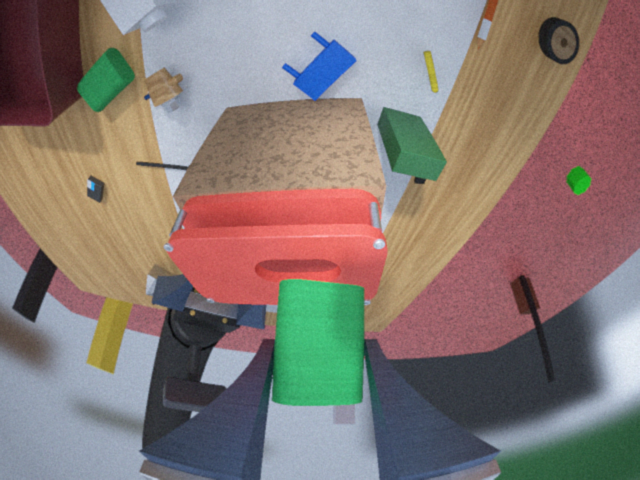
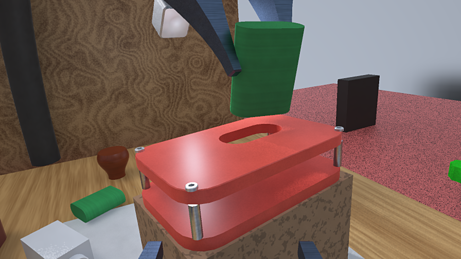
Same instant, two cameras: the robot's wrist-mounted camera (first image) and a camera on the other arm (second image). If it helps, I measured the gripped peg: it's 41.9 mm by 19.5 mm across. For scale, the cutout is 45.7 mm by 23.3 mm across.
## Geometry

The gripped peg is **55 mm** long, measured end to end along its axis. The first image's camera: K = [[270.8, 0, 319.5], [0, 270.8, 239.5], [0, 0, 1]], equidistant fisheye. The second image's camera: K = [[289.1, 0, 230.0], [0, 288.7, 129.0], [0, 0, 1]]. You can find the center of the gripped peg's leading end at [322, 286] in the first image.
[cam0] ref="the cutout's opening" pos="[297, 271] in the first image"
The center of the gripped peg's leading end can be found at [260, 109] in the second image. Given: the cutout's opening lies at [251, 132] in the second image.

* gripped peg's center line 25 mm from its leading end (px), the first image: [320, 339]
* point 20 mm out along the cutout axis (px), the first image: [294, 306]
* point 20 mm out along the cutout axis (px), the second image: [249, 102]
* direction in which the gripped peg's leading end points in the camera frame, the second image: [-0.06, 0.86, 0.51]
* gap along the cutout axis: 12.1 mm
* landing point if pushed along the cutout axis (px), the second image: [260, 126]
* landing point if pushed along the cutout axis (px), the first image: [323, 265]
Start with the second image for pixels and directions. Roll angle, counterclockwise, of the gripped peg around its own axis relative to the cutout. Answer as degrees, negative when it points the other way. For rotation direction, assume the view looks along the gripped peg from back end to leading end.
-19
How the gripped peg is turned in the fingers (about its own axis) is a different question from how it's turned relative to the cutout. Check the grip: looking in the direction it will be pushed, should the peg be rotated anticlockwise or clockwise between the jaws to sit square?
It should be rotated anticlockwise between the jaws.
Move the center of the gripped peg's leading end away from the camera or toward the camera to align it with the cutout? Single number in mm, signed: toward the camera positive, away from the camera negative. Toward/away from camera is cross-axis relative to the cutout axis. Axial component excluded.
+13.4
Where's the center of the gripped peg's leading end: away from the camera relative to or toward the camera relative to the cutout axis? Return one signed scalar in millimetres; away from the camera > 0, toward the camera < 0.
+13.4
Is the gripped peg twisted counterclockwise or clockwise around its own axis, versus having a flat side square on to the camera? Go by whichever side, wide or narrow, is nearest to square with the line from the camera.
counterclockwise
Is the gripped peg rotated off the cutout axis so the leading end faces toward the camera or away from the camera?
away
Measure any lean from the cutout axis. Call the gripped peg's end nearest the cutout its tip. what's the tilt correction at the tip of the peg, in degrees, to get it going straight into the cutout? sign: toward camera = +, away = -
+13°
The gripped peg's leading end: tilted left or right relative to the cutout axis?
left
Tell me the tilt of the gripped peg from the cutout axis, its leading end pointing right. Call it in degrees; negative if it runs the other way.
-8
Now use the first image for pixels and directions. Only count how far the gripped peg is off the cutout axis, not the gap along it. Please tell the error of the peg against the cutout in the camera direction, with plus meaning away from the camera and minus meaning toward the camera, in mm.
-7.2 mm
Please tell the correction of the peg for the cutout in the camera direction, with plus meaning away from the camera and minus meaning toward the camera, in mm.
+7.2 mm
